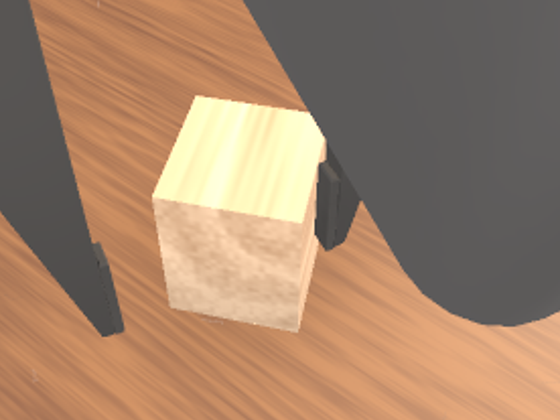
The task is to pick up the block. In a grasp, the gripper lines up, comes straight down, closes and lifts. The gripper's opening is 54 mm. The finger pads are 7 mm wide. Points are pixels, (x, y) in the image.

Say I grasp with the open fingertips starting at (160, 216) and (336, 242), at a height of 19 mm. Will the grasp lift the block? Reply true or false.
true
